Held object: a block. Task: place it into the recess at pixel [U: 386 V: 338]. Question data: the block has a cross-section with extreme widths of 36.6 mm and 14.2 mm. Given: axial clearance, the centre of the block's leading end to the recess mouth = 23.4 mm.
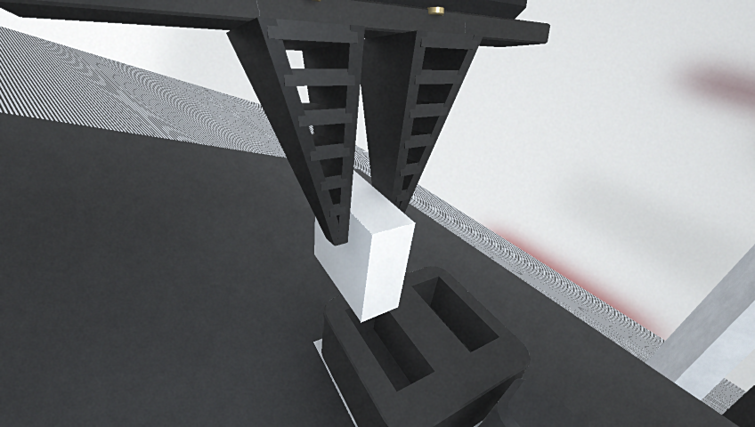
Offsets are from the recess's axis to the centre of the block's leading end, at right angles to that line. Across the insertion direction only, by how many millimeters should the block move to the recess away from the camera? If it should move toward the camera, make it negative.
-4.3 mm
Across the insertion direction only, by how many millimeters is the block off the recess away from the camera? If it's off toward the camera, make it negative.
+4.3 mm
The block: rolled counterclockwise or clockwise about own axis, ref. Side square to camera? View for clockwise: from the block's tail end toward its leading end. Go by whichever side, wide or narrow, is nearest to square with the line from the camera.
counterclockwise
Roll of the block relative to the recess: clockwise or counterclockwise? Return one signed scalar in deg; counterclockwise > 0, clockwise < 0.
1
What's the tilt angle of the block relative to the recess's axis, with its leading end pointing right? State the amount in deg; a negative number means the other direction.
1
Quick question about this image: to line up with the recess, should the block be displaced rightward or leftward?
It should be displaced rightward.
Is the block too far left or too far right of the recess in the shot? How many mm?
Left, 15.7 mm
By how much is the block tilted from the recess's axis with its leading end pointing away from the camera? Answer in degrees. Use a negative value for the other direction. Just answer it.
0
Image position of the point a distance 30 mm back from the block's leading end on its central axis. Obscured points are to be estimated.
[360, 207]
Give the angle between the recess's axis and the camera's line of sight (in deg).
39 deg
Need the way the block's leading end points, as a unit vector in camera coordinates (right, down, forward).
[-0.11, 0.84, 0.53]
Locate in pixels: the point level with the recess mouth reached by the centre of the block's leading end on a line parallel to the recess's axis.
[348, 323]
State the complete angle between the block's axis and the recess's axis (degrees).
1 deg
